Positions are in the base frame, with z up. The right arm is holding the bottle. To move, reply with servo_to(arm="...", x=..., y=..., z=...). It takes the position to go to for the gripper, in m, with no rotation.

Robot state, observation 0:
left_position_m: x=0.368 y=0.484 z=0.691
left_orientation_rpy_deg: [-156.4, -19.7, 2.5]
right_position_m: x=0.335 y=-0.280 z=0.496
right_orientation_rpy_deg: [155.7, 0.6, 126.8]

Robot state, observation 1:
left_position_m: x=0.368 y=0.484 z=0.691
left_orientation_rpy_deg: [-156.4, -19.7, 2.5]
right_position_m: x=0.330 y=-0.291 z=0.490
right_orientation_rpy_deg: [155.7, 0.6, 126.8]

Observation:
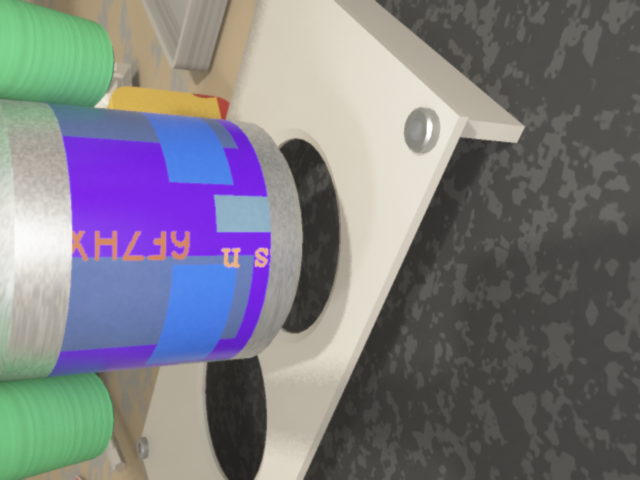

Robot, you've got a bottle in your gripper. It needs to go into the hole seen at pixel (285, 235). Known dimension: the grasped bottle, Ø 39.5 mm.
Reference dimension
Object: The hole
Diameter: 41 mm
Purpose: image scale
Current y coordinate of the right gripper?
-0.291

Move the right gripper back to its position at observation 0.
servo_to(arm="right", x=0.335, y=-0.280, z=0.496)

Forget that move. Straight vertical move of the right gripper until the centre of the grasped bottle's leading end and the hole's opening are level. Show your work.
Now at x=0.330 y=-0.291 z=0.490
Move by x=0.000 y=0.000 z=-0.019
x: 0.330 + 0.000 = 0.330
y: -0.291 + 0.000 = -0.291
z: 0.490 - 0.019 = 0.471
Final answer: servo_to(arm="right", x=0.330, y=-0.291, z=0.471)

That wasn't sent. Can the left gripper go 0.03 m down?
servo_to(arm="left", x=0.368, y=0.484, z=0.661)
